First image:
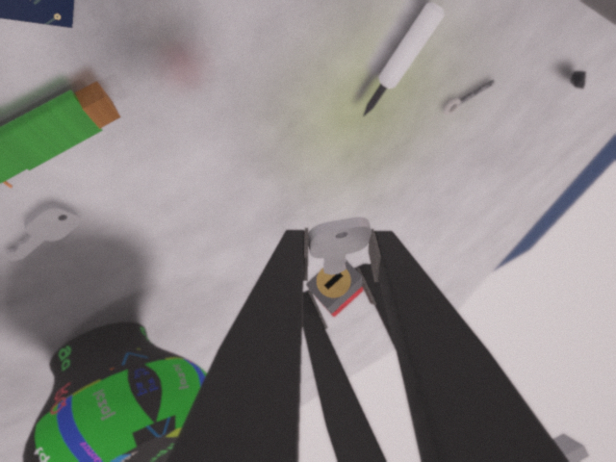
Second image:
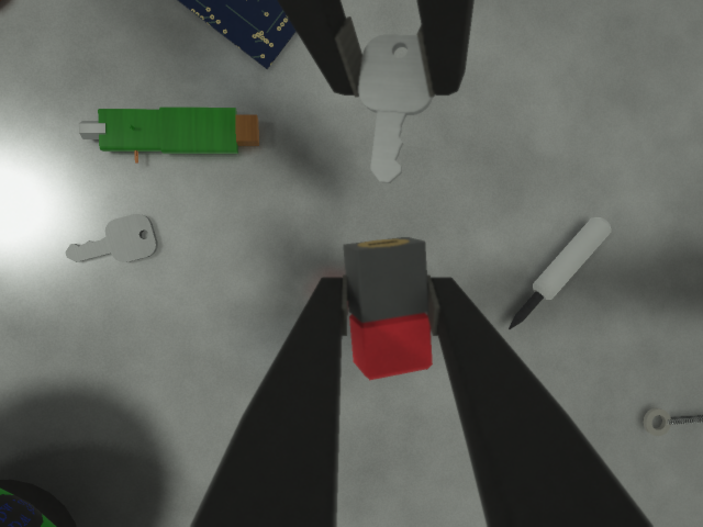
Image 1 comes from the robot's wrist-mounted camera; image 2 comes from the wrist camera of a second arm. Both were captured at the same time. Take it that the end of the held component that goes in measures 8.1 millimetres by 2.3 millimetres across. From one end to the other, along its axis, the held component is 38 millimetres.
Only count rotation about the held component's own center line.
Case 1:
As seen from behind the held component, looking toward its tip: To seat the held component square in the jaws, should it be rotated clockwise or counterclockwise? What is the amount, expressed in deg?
clockwise, 12°
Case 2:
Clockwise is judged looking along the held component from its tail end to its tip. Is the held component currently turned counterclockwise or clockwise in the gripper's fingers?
counterclockwise
